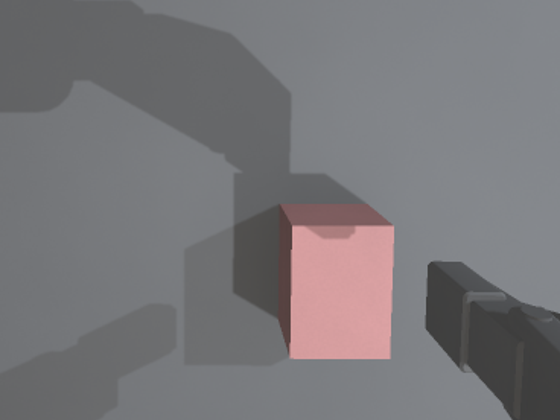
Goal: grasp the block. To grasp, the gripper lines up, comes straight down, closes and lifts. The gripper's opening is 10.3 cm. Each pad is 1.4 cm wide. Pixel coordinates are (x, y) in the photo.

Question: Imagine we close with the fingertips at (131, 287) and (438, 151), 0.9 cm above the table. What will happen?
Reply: It slips out as the fingers close.
